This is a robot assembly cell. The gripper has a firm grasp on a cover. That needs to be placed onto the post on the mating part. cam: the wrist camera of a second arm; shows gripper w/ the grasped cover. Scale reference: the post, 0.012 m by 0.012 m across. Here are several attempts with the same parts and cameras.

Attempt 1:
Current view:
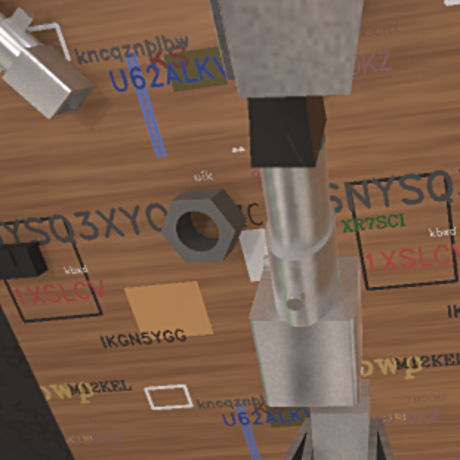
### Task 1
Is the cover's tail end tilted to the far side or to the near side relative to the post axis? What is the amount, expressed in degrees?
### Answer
near side, 13°

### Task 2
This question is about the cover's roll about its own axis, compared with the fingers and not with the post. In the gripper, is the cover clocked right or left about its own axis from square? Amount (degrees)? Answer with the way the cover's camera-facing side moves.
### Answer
left, 19°

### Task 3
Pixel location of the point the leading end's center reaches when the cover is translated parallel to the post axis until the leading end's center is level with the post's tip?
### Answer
(319,395)

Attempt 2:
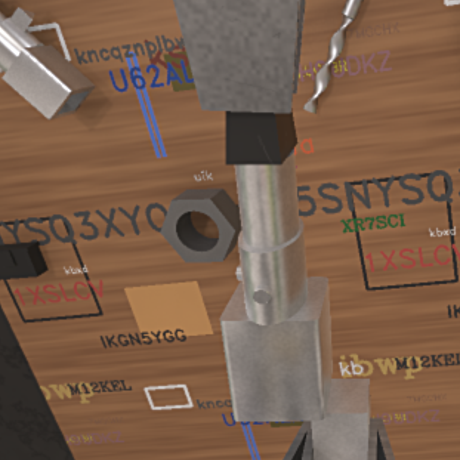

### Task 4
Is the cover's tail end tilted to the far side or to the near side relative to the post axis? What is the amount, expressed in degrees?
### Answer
0°

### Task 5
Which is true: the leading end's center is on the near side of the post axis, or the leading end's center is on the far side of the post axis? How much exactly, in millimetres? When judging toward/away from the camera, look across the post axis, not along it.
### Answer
far side, 3 mm

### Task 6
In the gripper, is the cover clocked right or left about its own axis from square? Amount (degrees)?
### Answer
left, 6°

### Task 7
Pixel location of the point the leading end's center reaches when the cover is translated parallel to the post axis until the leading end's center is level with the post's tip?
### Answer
(286,393)

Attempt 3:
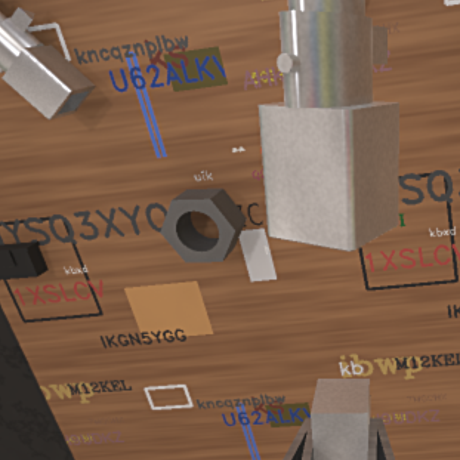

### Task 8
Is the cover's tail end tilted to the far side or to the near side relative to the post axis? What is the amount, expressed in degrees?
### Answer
far side, 3°

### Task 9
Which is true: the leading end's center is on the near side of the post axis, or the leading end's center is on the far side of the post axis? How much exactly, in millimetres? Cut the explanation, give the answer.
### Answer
0 mm

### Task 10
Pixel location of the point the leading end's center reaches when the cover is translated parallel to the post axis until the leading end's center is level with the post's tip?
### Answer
(342,394)
